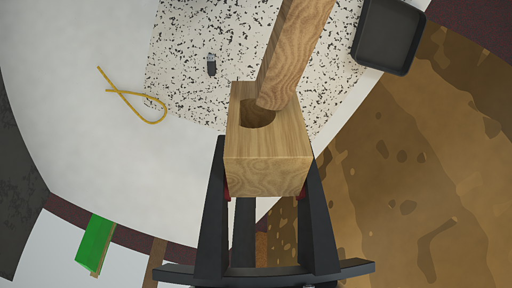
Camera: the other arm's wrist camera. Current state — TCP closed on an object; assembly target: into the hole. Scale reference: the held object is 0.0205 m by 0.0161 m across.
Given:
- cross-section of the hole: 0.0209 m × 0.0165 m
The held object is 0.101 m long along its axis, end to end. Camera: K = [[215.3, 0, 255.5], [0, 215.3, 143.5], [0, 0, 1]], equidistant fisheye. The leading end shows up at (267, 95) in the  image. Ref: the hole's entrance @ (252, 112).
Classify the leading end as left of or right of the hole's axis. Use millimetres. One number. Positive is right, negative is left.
6.4
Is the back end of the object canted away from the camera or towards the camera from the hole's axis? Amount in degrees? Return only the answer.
away, 1°
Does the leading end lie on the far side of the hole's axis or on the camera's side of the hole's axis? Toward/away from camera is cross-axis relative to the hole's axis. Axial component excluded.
far side
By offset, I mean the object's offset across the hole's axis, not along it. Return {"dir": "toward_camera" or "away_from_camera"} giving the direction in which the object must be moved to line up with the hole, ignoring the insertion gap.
{"dir": "toward_camera"}
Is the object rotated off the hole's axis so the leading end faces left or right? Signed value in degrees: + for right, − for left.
-14
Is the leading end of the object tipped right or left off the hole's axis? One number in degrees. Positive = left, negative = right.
14
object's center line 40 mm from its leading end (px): (299, 12)
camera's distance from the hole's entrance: 9.7 cm
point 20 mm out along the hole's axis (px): (253, 73)
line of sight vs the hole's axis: 50°
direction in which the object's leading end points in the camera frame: [-0.26, 0.64, 0.72]
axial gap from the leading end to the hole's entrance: 5.2 mm
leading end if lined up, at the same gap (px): (252, 103)
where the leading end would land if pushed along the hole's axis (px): (266, 104)
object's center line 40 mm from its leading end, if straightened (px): (273, 7)
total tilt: 14°
